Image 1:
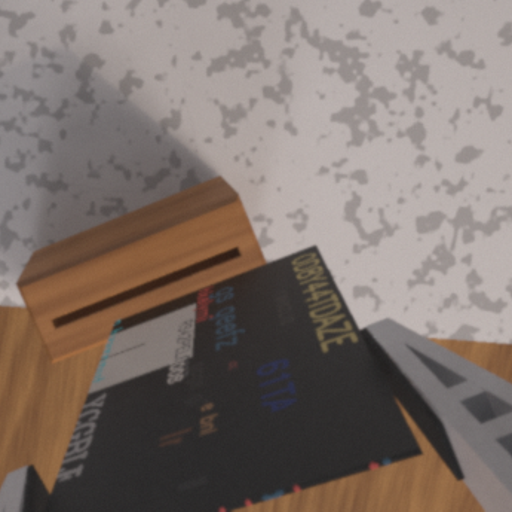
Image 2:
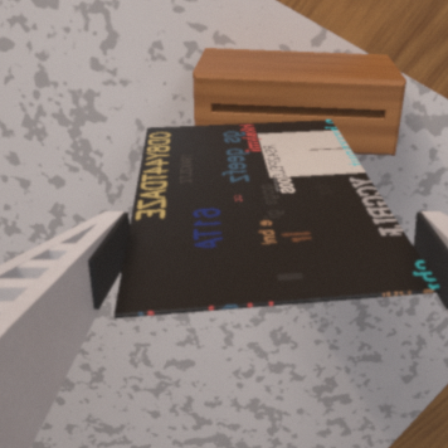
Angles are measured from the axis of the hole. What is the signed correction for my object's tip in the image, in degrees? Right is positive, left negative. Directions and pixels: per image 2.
8°
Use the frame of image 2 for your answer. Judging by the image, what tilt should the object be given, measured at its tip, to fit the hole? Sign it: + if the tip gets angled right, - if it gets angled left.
8°
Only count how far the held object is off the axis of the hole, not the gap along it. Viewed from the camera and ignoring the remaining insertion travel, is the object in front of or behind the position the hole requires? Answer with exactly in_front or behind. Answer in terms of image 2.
in_front
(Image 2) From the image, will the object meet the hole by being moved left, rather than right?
No
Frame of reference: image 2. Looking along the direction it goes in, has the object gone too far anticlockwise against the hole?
Yes
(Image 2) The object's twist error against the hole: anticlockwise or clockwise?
The twist error is anticlockwise.
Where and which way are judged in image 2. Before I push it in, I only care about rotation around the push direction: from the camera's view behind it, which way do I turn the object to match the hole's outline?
Clockwise
